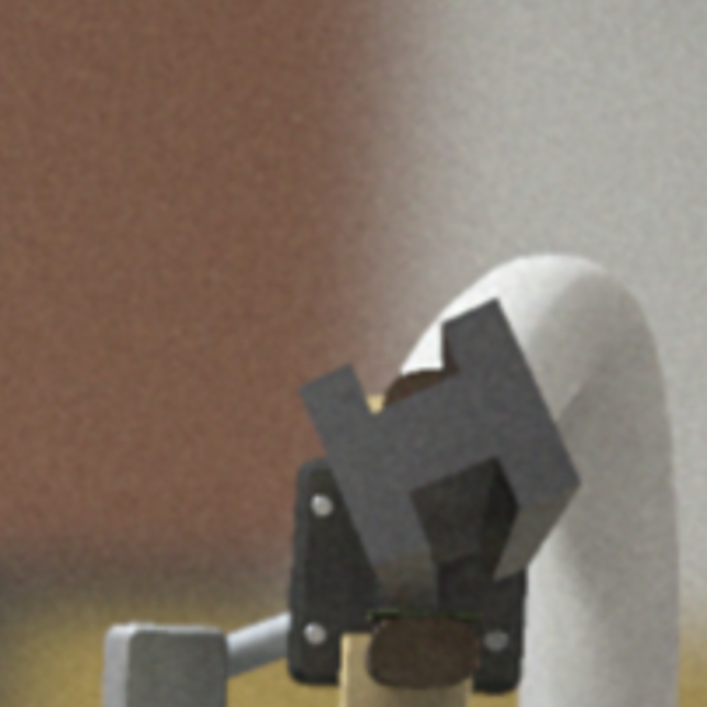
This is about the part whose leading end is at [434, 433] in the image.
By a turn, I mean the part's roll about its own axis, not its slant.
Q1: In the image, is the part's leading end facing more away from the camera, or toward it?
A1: Toward
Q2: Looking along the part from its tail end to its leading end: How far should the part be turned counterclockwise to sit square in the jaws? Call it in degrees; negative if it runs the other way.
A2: +24
